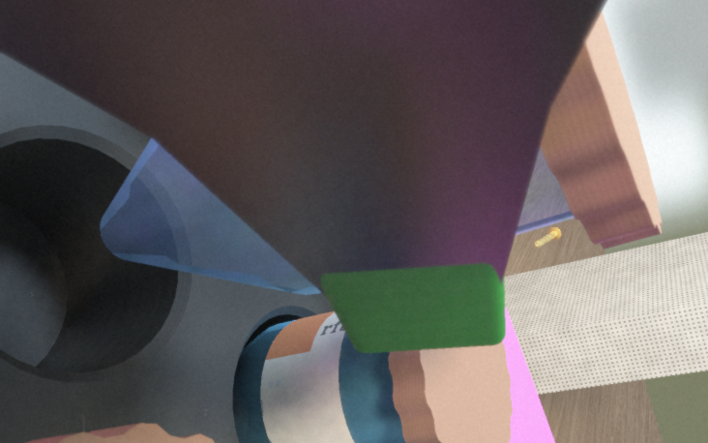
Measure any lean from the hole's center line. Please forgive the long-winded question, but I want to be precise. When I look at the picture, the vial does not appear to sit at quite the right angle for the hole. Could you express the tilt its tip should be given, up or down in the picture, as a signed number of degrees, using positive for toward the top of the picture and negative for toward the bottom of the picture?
+2°

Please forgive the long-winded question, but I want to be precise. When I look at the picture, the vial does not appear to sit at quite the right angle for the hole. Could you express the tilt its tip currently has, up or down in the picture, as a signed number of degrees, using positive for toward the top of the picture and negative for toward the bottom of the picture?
-2°

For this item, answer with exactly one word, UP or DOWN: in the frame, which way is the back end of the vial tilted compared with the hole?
UP
